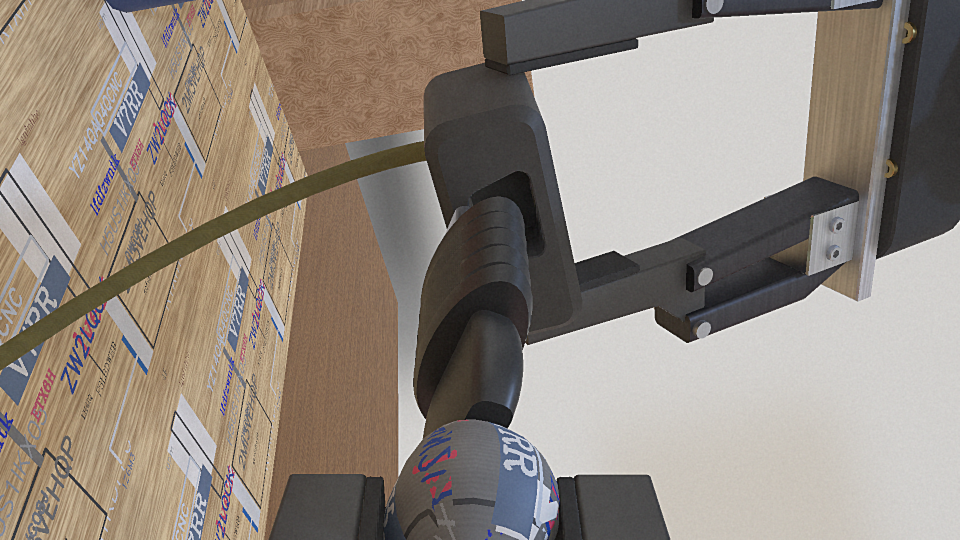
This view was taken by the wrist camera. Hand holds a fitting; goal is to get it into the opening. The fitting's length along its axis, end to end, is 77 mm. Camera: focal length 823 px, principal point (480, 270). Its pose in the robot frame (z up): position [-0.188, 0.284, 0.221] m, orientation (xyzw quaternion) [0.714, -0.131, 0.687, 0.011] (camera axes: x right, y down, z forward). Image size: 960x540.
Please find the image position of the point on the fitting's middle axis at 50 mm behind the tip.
(470, 421)

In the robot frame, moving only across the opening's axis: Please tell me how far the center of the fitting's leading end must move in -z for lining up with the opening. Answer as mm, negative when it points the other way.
-7.0

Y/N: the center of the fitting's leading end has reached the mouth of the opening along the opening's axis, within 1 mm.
yes

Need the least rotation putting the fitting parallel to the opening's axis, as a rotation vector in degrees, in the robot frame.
[-1, 3, -2]

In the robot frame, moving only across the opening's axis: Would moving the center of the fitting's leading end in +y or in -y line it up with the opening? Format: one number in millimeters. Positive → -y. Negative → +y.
-1.7

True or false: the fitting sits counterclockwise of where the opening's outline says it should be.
False.

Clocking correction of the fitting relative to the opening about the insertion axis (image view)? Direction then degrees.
CCW 35 deg

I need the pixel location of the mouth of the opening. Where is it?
(506, 220)

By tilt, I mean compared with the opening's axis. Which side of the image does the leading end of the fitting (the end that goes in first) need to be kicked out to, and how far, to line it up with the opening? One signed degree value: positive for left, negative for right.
4°

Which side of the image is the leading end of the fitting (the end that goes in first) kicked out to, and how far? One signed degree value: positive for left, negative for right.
-4°

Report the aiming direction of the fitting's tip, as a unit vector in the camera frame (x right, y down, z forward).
[-0.01, -0.53, 0.85]

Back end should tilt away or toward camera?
toward

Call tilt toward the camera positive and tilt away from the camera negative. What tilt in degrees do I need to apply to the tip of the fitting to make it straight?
-2°

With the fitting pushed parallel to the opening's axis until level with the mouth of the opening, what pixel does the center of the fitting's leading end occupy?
(471, 235)

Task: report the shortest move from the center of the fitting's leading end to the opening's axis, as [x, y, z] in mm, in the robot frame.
[-0.4, 1.7, 7.0]

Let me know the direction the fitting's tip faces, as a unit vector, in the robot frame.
[0.94, 0.35, 0.03]

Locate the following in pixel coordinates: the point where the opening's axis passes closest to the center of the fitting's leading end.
(506, 222)

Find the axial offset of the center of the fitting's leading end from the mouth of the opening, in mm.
1.0 mm

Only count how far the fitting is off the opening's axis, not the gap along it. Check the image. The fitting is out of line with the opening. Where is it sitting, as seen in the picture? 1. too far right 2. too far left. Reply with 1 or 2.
2

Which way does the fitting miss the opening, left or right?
left

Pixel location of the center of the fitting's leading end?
(471, 237)

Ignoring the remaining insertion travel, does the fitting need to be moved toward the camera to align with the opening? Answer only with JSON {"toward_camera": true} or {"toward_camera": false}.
{"toward_camera": true}

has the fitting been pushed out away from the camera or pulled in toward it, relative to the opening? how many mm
pushed out away from the camera, 1.9 mm
